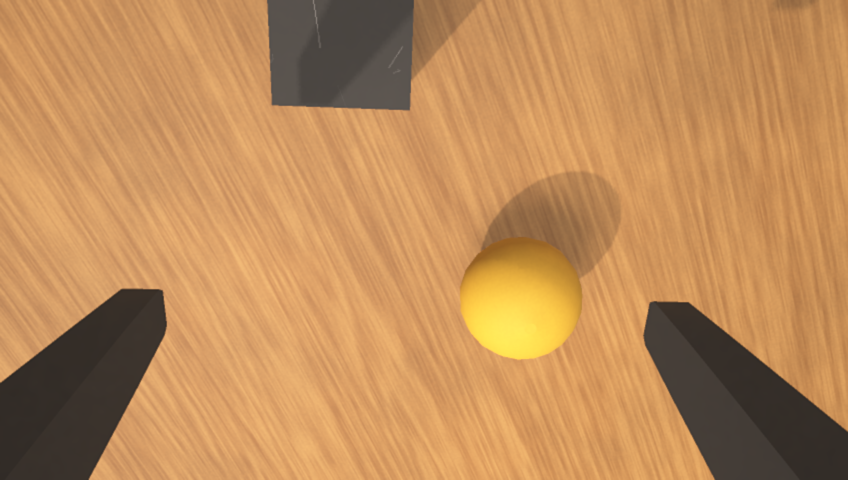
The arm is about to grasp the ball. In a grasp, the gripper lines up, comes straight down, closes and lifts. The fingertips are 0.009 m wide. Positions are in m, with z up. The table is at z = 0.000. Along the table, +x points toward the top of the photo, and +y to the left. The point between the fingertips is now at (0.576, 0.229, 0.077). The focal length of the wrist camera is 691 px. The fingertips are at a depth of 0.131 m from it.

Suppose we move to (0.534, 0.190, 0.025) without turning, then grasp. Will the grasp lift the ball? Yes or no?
No
